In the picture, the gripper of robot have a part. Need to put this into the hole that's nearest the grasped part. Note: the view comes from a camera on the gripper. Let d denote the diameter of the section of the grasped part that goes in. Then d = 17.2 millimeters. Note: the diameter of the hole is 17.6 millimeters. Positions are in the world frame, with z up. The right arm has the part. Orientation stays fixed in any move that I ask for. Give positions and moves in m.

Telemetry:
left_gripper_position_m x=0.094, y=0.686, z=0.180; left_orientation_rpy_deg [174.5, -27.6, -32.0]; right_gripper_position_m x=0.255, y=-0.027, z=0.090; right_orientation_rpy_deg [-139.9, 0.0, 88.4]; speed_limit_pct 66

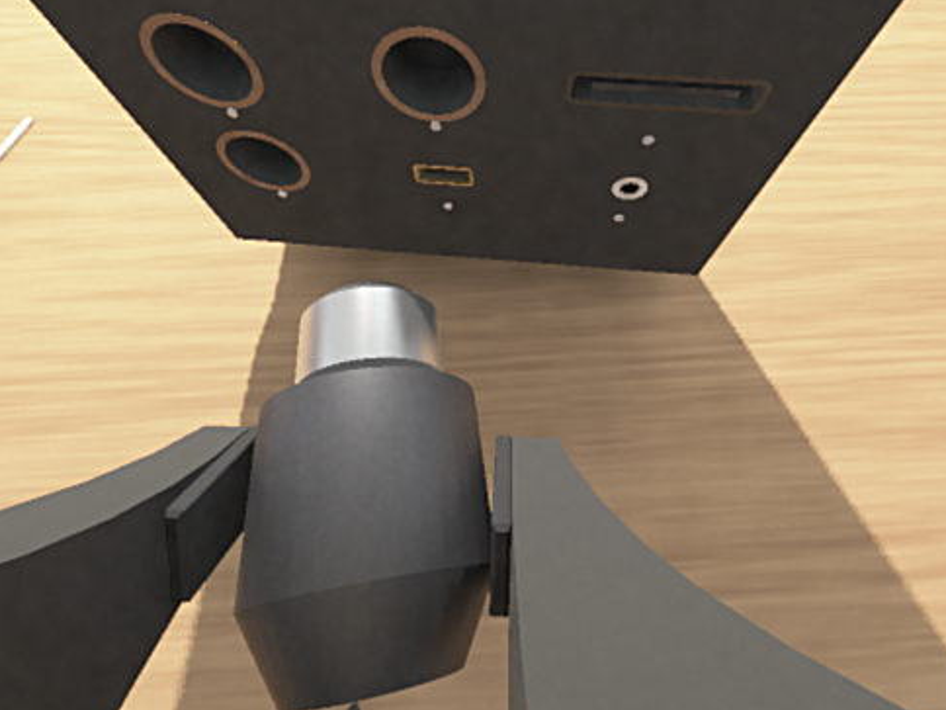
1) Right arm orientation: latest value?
[-139.9, 0.0, 88.4]
